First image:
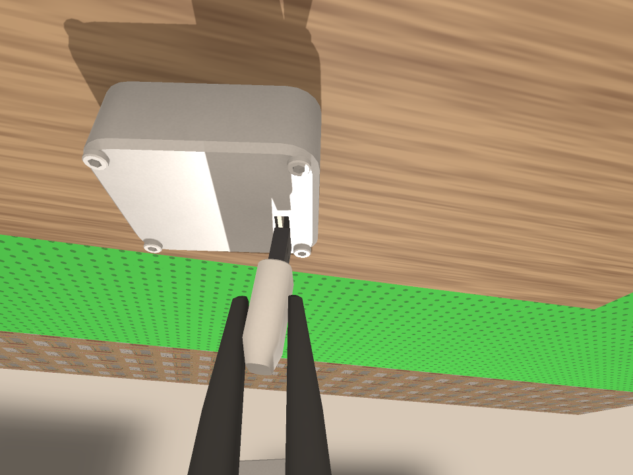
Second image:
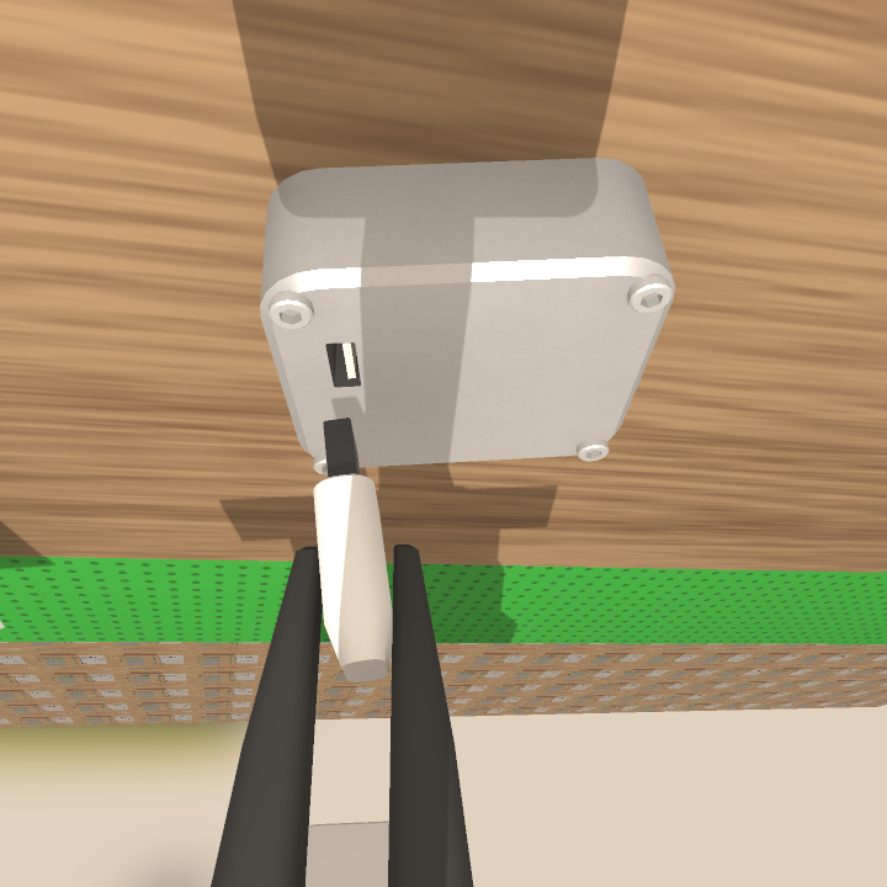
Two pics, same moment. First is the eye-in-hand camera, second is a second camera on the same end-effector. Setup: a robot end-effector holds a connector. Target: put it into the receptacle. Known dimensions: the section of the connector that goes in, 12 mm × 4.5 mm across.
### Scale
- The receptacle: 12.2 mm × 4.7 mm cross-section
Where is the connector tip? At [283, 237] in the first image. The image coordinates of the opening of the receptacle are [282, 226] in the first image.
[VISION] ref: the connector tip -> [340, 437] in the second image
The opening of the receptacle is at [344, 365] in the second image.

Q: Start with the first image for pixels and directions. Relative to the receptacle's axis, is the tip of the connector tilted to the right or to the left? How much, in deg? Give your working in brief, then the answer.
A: Tip at [283, 237]
30 mm back along its center line: [265, 333]
If it were straight, that would be at [275, 334]
The difference has a component of 10.2 px to the left
At about 3.75 px/mm, that's 10.2 / 3.75 = 2.7 mm
Its back end leans asin(2.7 / 30) = 5° that way, so its tip points to the right
Final answer: Right, 5°
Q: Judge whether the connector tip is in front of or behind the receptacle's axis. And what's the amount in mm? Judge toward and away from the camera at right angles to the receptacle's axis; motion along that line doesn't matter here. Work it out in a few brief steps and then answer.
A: The first image: tip at [283, 237], receptacle at [282, 226]
The second image: tip at [340, 437], receptacle at [344, 365]
Let g be the gap along the axis, d the offset away from the first image's camera, and s the offset to the right in the first image
s ≈ 0.6 mm
In the first image it looks 3.4 mm out along the axis: 0.85 g + 0.52 d = 3.4
In the second image it looks 12.1 mm out along the axis: 0.8 g - 0.59 d = 12.1
Solving: g = 9.0 mm, d = -8.2 mm
Final answer: In front, 8.2 mm
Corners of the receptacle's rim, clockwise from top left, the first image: [274, 215], [288, 216], [290, 236], [276, 235]
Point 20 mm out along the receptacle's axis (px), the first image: [278, 281]
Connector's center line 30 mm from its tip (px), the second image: [359, 607]
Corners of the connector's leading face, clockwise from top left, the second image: [322, 420], [350, 416], [357, 452], [332, 456]
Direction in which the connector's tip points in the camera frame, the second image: [-0.16, -0.85, 0.50]
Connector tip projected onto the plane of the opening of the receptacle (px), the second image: [340, 393]
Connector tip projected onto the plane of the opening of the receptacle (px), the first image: [285, 213]
